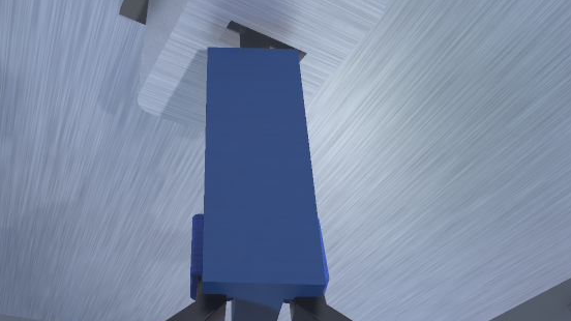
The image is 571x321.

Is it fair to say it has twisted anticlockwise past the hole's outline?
Yes
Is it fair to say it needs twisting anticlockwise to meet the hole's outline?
No
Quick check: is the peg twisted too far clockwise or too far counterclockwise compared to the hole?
counterclockwise
